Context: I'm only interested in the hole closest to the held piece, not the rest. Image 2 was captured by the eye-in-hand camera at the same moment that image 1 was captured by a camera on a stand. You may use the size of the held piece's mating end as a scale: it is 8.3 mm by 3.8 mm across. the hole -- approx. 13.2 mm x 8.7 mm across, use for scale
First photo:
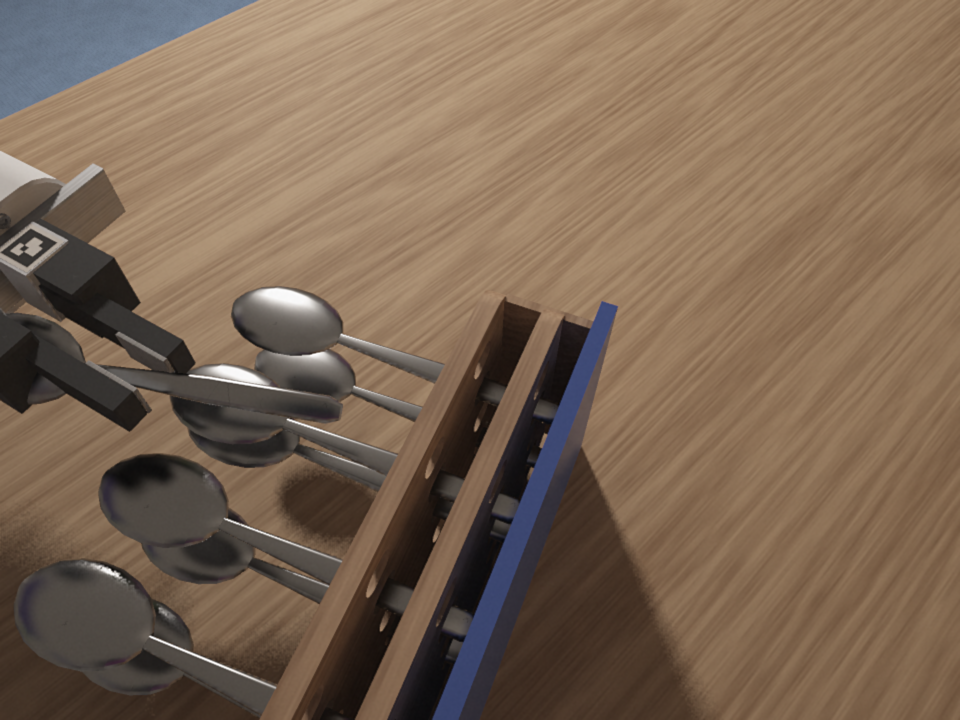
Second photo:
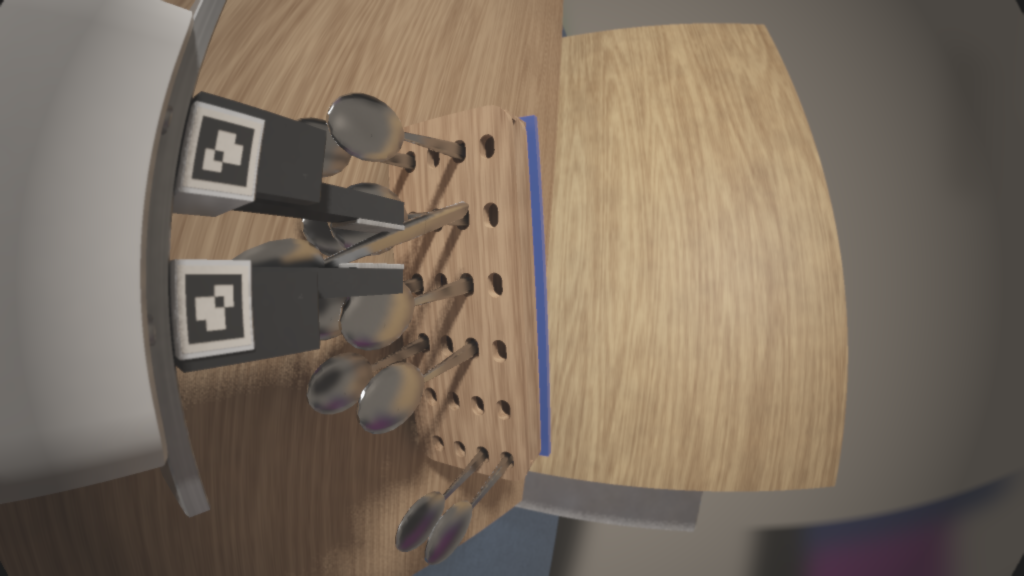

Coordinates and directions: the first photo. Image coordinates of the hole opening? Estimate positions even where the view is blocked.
(414, 449)
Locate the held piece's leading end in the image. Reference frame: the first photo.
(341, 412)
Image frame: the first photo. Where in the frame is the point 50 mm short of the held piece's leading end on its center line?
(180, 385)
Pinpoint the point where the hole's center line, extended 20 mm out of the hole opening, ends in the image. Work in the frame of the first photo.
(352, 425)
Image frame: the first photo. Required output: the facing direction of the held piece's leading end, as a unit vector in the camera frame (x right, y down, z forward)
[0.98, 0.15, -0.09]
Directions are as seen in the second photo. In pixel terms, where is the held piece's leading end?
(465, 208)
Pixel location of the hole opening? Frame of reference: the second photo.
(490, 215)
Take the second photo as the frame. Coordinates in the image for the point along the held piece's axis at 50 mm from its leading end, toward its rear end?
(393, 236)
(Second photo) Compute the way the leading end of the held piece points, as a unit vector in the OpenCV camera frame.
[0.38, -0.36, 0.85]
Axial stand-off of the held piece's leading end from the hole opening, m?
0.0250 m
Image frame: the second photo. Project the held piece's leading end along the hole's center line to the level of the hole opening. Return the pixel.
(491, 209)
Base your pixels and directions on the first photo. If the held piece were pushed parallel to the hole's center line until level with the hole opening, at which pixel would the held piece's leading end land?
(418, 441)
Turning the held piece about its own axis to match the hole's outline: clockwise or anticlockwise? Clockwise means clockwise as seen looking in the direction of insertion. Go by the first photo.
Anticlockwise
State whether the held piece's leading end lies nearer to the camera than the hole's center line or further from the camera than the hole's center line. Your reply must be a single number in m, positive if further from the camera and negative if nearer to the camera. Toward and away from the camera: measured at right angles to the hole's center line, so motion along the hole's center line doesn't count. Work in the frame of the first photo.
0.0008
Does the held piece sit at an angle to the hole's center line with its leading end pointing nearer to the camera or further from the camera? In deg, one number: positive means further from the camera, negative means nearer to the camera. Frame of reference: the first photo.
5
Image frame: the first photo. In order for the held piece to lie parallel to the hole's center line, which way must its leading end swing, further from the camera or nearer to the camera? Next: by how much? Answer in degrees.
Nearer, 5 degrees
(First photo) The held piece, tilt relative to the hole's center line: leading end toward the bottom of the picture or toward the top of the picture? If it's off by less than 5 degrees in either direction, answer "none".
Up
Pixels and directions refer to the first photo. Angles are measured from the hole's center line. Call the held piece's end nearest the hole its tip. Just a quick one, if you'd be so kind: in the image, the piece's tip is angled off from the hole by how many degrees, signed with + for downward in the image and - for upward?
-11°
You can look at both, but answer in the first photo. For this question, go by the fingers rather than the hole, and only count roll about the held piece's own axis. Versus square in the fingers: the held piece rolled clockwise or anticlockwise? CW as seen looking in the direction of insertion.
Clockwise
